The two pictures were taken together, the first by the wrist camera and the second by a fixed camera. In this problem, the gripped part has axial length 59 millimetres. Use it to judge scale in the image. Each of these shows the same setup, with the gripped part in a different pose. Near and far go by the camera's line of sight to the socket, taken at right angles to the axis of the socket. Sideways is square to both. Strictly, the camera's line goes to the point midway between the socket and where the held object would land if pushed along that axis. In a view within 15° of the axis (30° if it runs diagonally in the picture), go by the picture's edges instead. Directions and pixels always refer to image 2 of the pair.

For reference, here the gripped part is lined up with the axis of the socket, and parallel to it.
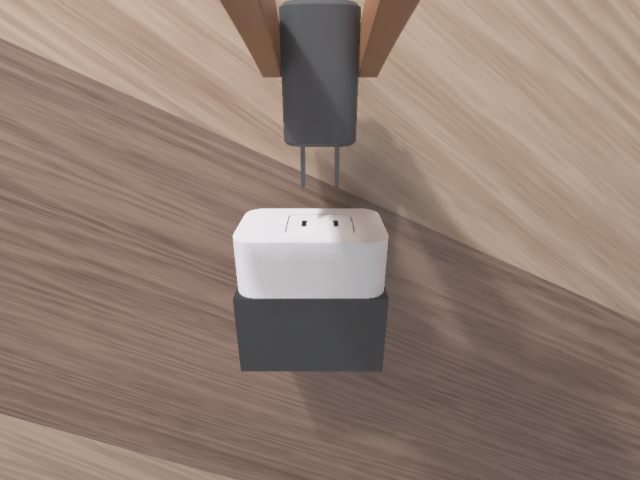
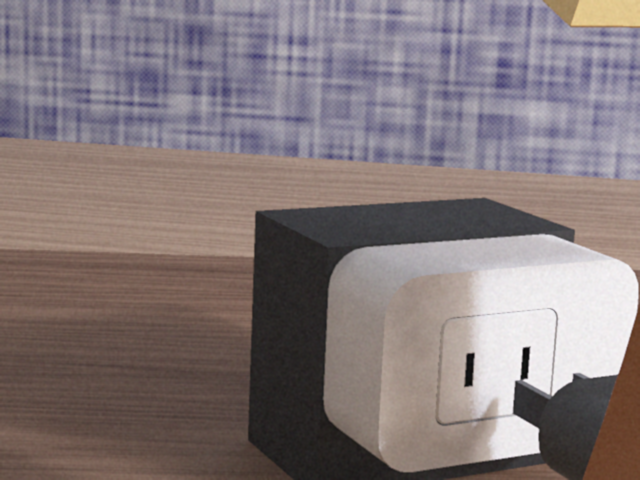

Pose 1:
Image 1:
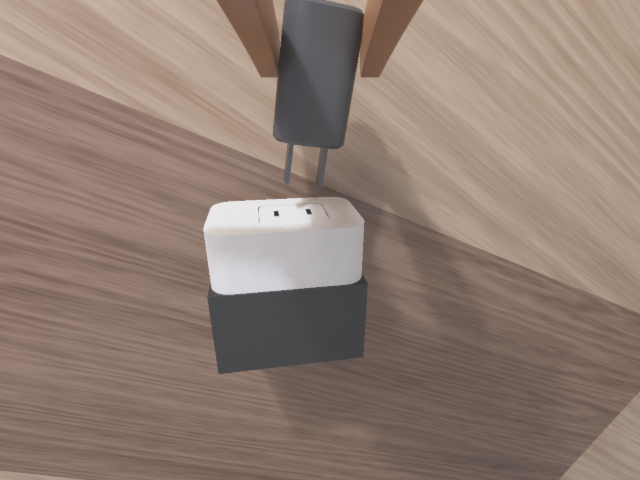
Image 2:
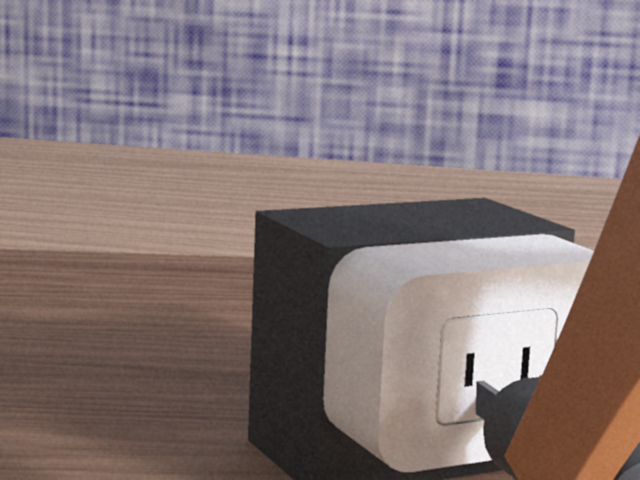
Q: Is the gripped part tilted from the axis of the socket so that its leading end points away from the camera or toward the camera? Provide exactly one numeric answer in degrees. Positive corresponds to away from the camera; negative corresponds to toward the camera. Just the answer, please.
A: 8
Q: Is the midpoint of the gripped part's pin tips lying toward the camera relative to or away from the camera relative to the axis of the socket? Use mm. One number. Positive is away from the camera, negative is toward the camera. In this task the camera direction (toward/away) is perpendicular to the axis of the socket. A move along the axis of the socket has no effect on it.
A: -3
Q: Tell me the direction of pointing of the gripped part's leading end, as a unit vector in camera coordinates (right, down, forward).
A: [-0.31, -0.20, 0.93]
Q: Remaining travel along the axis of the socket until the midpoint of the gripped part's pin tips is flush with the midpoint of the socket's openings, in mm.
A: 11 mm

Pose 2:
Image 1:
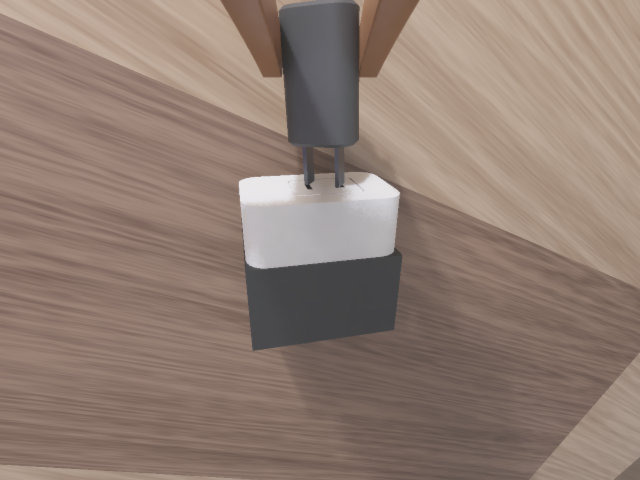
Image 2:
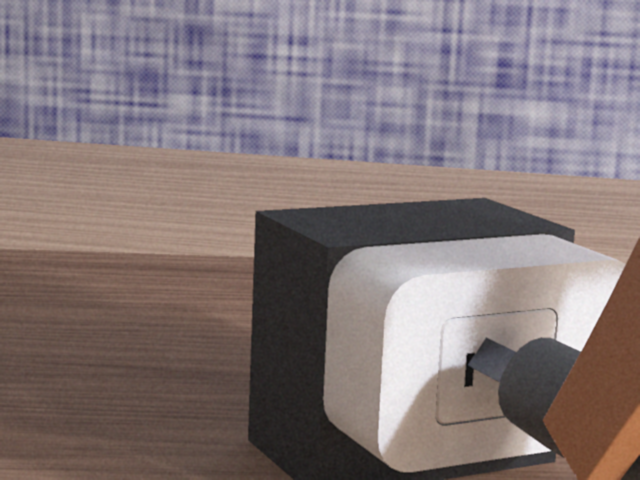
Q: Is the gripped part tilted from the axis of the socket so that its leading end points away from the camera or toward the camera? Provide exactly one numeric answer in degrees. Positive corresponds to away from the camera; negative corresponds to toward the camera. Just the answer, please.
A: -2
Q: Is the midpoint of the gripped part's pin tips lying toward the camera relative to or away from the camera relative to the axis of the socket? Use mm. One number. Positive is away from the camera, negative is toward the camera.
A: 0
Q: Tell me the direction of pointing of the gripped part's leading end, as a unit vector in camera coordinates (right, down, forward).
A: [-0.48, -0.22, 0.85]
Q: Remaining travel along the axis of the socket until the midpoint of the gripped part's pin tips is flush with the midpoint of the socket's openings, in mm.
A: 0 mm
